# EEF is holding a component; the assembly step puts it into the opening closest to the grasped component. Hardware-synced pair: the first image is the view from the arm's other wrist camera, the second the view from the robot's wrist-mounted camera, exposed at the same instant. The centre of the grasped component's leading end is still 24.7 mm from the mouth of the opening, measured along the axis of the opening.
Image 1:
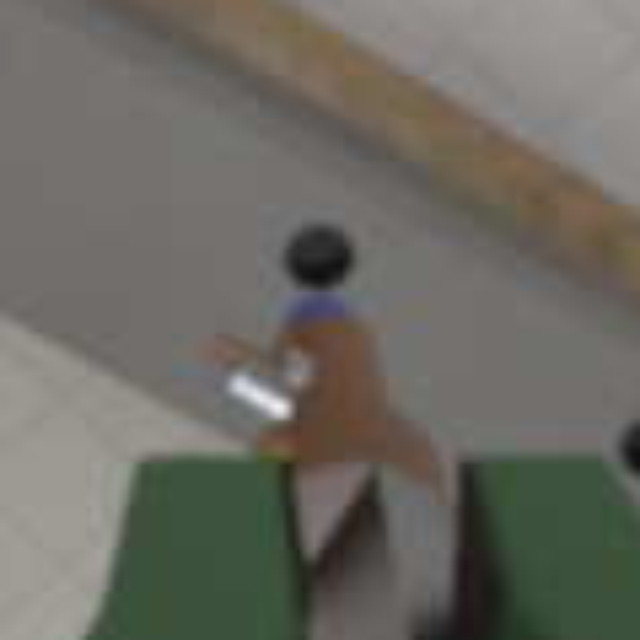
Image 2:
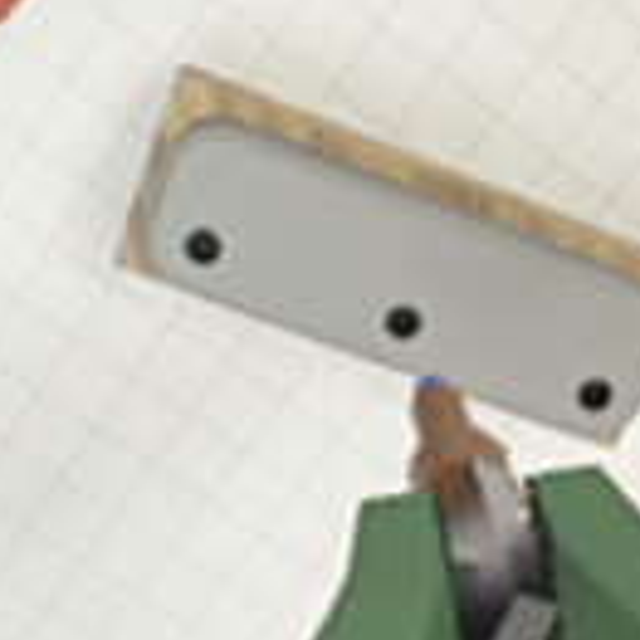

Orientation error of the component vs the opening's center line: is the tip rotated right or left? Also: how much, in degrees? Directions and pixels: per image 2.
1° left
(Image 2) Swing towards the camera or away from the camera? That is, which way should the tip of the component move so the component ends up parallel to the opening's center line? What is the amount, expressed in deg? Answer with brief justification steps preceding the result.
Tip at (431, 392)
50 mm back along its center line: (481, 547)
If it were straight, that would be at (470, 537)
The difference has a component of 12.6 px away from the camera
At about 7.99 px/mm, that's 12.6 / 7.99 = 1.6 mm
Its back end leans asin(1.6 / 50) = 2° that way, so its tip points towards the camera
=> 2° away
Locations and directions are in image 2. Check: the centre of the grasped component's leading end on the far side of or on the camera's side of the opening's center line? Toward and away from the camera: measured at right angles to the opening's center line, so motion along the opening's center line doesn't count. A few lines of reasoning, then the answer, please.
Image 2: tip at (431, 392), opening at (403, 322)
Image 1: tip at (319, 330), opening at (319, 258)
Let g be the gap along the axis, d the offset away from image 2's camera, and s the offset to the right in image 2
s ≈ 1.5 mm
In image 2 it looks 10.7 mm out along the axis: 0.29 g + 0.96 d - 0.01 s = 10.7
In image 1 it looks 5.3 mm out along the axis: 0.36 g - 0.93 d - 0.1 s = 5.3
Solving: g = 24.7 mm, d = 3.7 mm
=> far side
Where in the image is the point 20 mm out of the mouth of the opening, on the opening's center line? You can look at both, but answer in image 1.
(338, 351)
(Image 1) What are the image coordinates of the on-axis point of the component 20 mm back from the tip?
(335, 434)
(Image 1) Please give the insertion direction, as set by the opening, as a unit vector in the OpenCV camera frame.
[0.00, -0.40, 0.92]
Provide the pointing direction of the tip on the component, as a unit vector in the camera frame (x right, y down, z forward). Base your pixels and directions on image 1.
[0.02, -0.37, 0.93]
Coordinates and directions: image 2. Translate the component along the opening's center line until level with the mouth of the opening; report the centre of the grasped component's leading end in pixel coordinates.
(418, 342)
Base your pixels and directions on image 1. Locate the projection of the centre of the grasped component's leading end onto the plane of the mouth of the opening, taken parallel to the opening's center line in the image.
(297, 216)
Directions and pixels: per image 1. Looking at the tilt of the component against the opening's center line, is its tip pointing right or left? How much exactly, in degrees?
1° right
